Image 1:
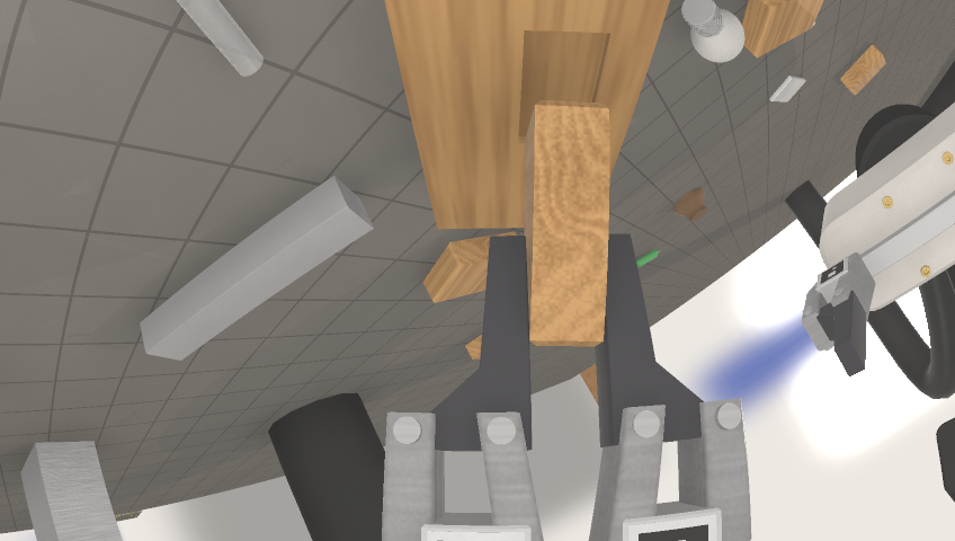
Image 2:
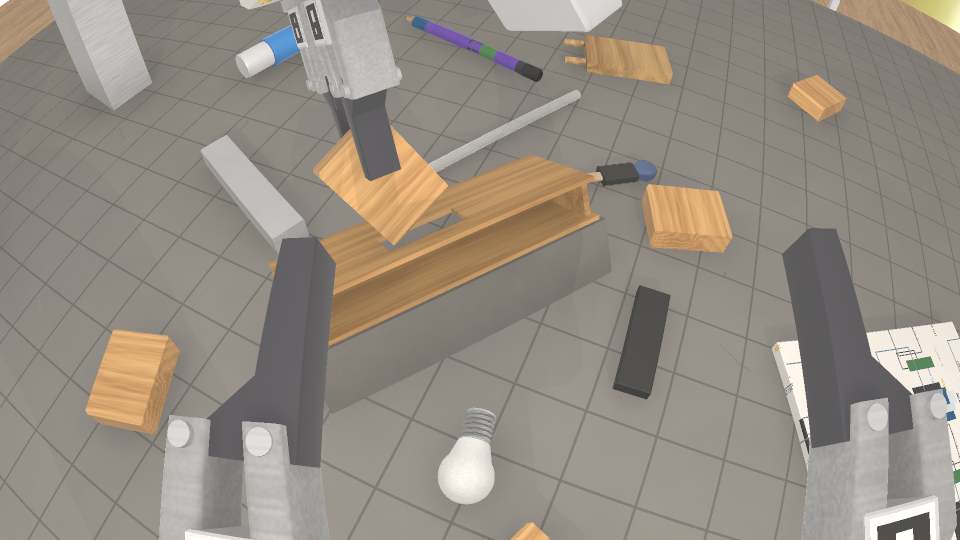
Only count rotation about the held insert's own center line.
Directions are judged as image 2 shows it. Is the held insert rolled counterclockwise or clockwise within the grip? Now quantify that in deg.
0°

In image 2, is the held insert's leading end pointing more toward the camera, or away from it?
Away

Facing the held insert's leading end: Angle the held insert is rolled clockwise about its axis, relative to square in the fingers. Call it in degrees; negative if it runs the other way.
0

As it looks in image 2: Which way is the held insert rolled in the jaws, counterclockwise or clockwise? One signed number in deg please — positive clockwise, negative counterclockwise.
0
